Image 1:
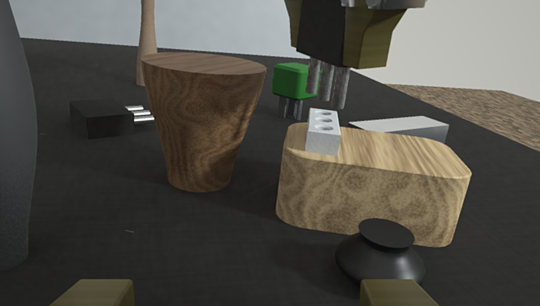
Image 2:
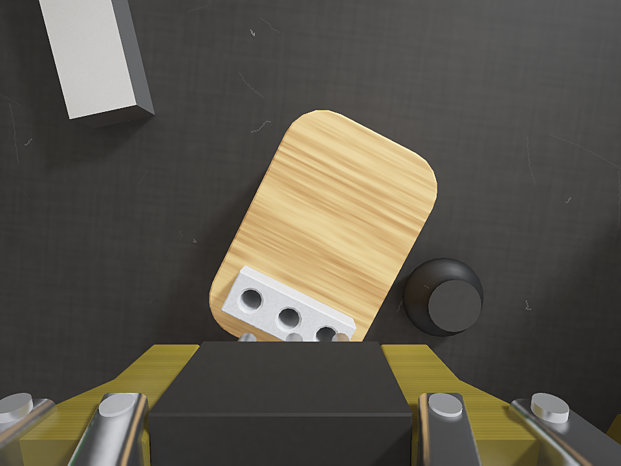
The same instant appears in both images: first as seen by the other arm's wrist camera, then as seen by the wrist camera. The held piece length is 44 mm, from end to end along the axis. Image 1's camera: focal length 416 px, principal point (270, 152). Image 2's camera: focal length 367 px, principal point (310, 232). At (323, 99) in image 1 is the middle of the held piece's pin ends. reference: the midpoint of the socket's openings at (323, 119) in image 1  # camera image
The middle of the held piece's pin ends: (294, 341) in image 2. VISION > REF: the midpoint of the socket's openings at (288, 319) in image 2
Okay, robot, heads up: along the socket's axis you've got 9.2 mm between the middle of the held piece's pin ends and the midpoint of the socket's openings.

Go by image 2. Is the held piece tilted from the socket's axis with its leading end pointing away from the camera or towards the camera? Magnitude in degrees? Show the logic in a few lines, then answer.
If it were straight, the held piece would be seen about 21° from end-on
It's seen about 21° from end-on
Its rear end leans 21 - 21 = 0°
Final answer: 0°
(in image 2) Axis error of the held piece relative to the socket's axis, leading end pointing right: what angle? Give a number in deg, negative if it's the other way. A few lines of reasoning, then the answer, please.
Leading end at (294, 341)
30 mm back along its center line: (286, 405)
If it were straight, that would be at (286, 405)
The difference has a component of 0.0 px right
At about 5.64 px/mm, that's 0.0 / 5.64 = 0.0 mm
Its rear end leans asin(0.0 / 30) = 0° that way
Final answer: 0
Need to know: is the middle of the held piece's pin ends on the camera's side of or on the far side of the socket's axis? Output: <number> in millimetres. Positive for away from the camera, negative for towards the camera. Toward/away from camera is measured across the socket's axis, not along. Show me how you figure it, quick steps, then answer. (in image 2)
Image 2: leading end at (294, 341), socket at (288, 319)
Image 1: leading end at (323, 99), socket at (323, 119)
Let g be the gap along the axis, d the offset away from image 2's camera, and s the offset to the right in image 2
s ≈ 2.4 mm
In image 2 it looks 5.2 mm out along the axis: 0.31 g + 0.95 d - 0.03 s = 5.2
In image 1 it looks 8.1 mm out along the axis: 0.97 g - 0.09 d - 0.24 s = 8.1
Solving: g = 9.2 mm, d = 2.6 mm
Final answer: +2.6
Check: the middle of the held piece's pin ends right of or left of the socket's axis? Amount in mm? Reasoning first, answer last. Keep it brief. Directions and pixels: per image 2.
Leading end at (294, 341), socket at (288, 319)
Gap along the axis ≈ 9.2 mm
Pushed straight in, it lands at (295, 329)
Its miss has a component of 8.6 px right
Scale that way ≈ 3.53 px/mm
Offset = 8.6 / 3.53 = 2.4 mm
Final answer: Right, 2.4 mm
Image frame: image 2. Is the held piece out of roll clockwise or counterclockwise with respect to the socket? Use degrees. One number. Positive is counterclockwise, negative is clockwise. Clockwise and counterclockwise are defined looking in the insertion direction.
+27
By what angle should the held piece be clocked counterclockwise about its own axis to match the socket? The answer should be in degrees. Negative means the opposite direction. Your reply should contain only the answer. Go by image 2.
-27
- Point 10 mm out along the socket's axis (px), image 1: (327, 96)
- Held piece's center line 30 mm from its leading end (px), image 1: (334, 23)
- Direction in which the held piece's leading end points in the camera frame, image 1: [-0.10, 0.93, 0.35]
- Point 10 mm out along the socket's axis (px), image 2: (286, 332)
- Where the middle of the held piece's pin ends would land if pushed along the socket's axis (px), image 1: (319, 121)
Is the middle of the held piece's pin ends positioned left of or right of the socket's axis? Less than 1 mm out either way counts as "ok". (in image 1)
Left
